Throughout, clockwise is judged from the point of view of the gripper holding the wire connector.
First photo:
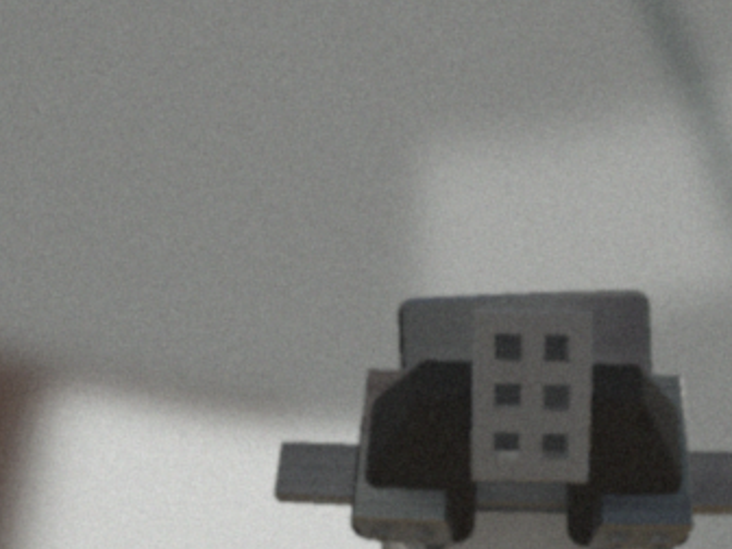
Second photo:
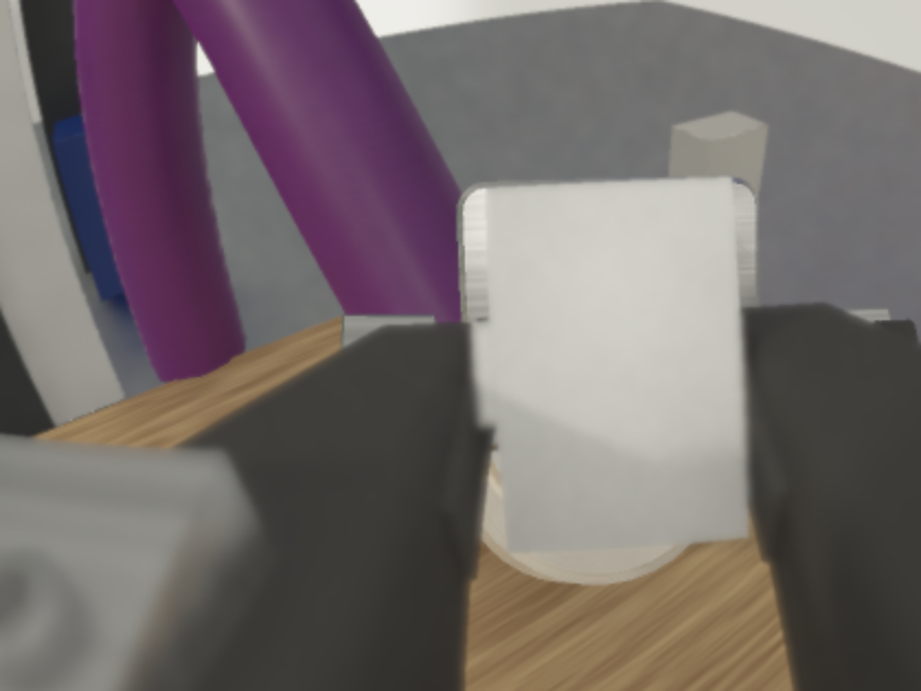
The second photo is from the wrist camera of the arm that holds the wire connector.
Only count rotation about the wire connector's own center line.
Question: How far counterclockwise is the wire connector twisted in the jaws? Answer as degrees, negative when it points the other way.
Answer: 0

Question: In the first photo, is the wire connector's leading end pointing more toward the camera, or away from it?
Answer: toward
